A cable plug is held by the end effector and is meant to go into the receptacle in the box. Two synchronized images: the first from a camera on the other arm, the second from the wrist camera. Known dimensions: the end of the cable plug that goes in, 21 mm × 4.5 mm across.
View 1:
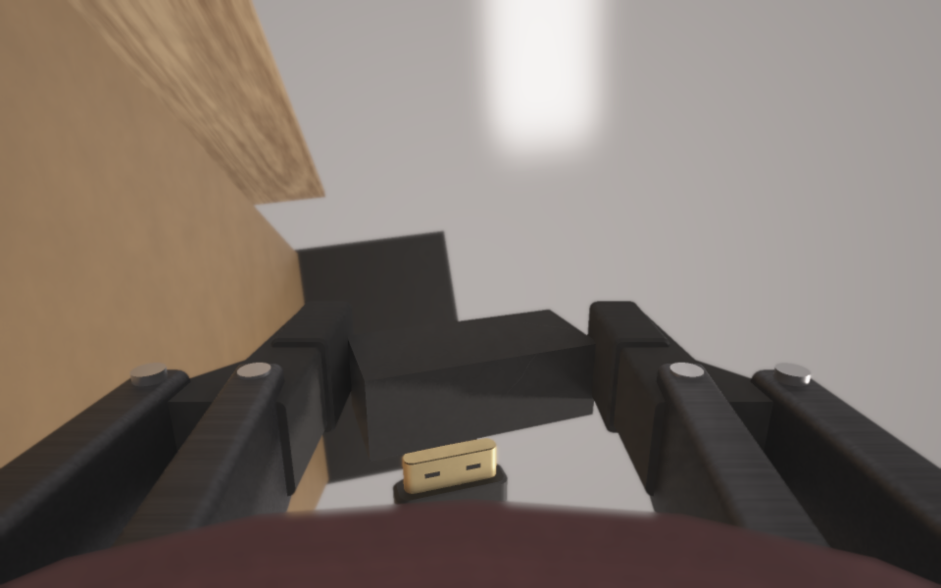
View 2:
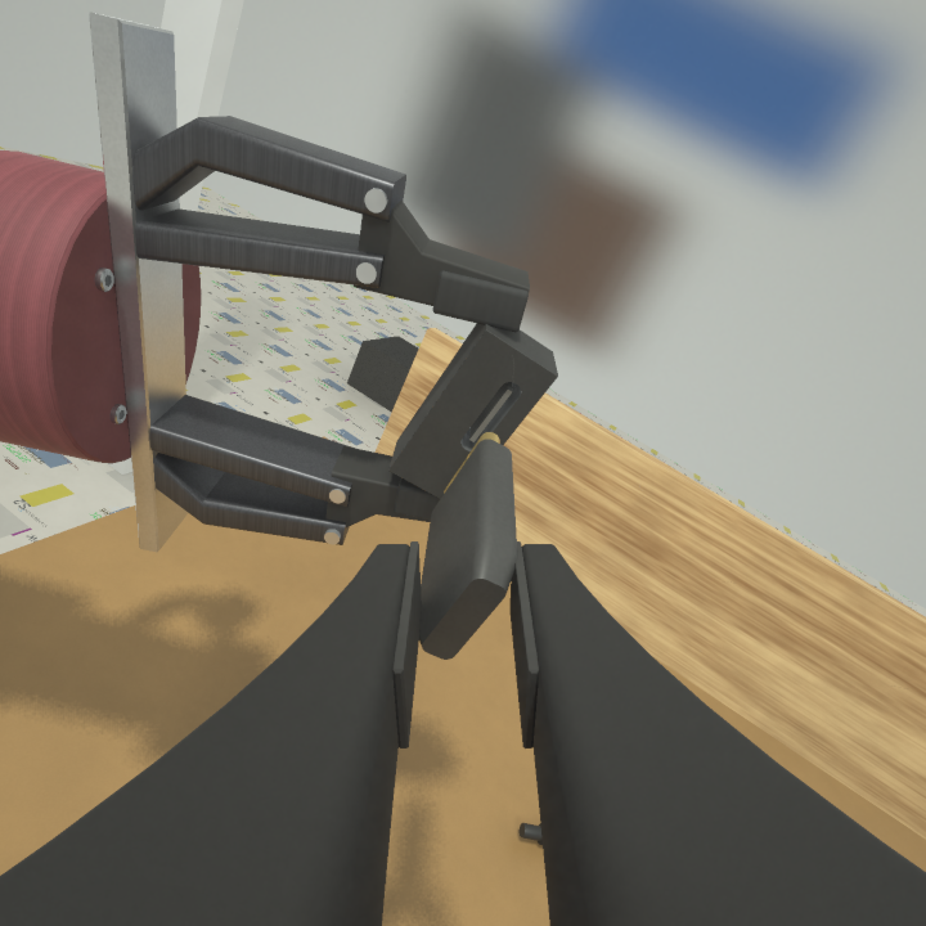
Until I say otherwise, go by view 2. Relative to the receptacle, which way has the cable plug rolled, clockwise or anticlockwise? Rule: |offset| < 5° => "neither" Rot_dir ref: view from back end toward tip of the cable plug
neither
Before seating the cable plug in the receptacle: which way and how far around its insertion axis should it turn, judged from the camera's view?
clockwise 3°
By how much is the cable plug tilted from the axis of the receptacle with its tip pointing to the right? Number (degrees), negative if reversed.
0
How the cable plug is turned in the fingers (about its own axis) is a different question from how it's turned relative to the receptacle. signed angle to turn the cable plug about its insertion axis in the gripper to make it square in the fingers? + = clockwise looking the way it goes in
-30°
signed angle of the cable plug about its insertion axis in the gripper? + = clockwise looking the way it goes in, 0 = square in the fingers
+30°
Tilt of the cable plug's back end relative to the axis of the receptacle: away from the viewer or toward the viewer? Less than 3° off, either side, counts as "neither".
neither
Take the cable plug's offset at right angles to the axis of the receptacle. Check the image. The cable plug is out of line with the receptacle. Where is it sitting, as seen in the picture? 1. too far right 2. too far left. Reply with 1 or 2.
2
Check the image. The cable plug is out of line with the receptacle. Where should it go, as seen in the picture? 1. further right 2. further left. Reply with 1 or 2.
1
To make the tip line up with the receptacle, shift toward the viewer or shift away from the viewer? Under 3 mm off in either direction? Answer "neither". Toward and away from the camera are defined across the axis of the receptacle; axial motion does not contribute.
Toward
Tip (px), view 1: [450, 450]
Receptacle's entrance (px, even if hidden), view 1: [487, 399]
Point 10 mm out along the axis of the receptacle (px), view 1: [486, 438]
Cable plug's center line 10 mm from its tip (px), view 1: [450, 488]
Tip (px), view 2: [471, 466]
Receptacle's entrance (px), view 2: [490, 418]
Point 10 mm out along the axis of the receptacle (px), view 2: [490, 438]
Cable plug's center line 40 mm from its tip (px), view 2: [464, 584]
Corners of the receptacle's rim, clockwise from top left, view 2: [506, 378], [525, 390], [475, 454], [457, 444]
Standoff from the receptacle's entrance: 11.2 mm
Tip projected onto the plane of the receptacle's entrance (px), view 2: [472, 443]
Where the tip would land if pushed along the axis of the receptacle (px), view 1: [449, 405]
